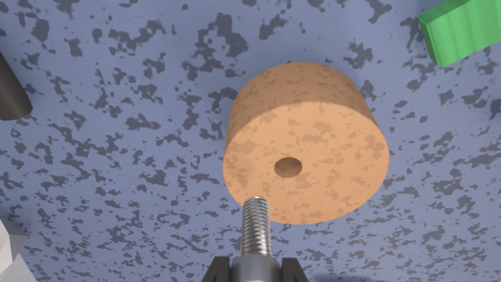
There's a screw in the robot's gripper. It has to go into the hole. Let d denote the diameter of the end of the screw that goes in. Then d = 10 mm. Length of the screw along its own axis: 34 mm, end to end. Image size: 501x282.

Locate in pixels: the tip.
(256, 204)

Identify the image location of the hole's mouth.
(288, 167)

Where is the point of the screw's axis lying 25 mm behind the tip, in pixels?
(255, 267)

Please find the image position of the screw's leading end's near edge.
(255, 196)

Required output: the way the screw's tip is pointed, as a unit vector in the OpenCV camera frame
[0.02, -0.61, 0.79]

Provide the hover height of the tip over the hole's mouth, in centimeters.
0.67 cm

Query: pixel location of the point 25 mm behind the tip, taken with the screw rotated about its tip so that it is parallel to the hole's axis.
(255, 267)

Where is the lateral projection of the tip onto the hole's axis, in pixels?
(289, 180)

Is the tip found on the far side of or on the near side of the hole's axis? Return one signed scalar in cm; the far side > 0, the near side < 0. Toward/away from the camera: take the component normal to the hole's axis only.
+1.18

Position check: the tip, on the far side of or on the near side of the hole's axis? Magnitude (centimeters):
far side, 1.18 cm

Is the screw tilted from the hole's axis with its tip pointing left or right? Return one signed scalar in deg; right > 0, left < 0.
0.0

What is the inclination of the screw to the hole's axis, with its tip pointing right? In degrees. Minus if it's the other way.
0.0
